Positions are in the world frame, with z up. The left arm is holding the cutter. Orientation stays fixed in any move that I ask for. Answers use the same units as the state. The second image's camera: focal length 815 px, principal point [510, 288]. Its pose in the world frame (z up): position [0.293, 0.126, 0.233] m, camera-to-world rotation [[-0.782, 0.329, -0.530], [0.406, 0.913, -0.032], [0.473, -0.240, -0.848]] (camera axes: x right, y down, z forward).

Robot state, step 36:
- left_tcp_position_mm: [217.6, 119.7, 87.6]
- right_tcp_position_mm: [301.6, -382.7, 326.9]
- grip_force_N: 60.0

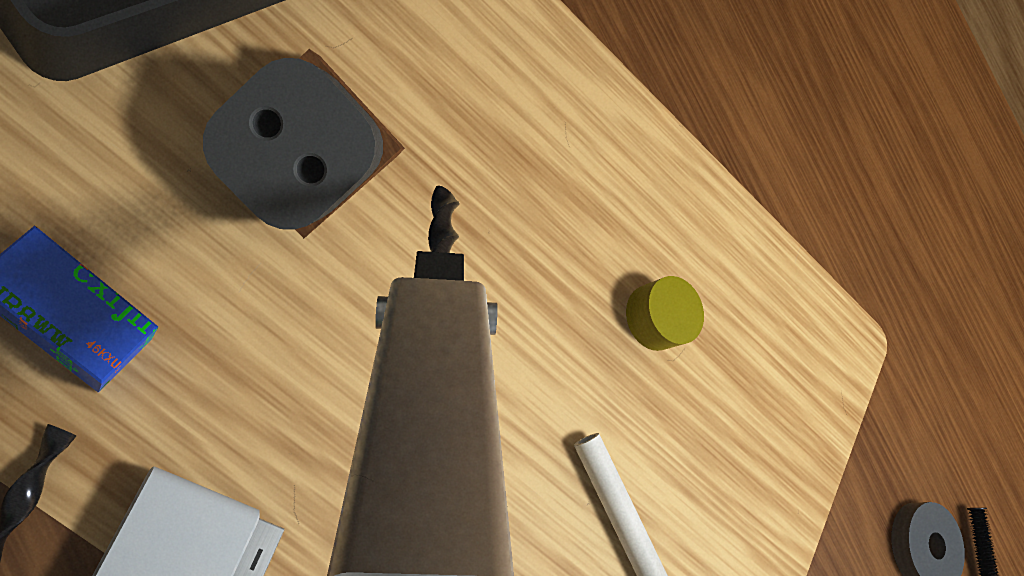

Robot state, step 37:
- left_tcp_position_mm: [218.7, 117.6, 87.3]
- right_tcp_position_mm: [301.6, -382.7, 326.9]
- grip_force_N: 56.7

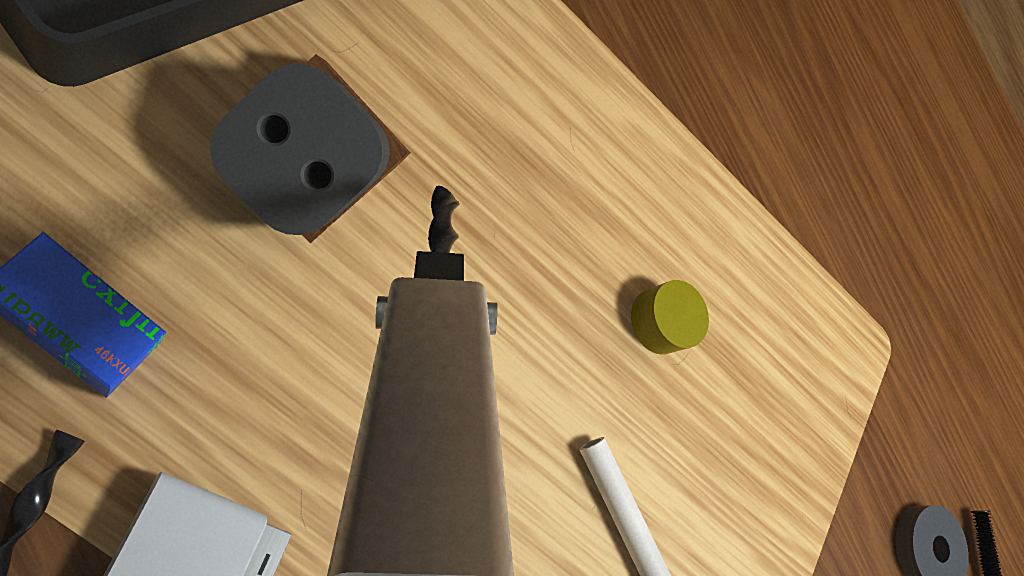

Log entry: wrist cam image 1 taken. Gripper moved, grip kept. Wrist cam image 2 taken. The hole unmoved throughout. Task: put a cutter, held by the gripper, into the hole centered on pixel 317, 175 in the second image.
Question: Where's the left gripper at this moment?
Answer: [218.7, 117.6, 87.3]
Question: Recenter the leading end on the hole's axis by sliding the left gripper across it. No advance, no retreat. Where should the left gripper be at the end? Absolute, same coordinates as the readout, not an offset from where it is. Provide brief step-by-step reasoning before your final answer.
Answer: Now at [218.7, 117.6, 87.3]
Move by [26.9, -17.7, -12.6]
x: 218.7 + 26.9 = 245.6
y: 117.6 - 17.7 = 99.9
z: 87.3 - 12.6 = 74.7
=> [245.6, 99.9, 74.7]
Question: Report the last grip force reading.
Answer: 56.7 N
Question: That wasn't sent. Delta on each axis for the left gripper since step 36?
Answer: [1.1, -2.1, -0.3]
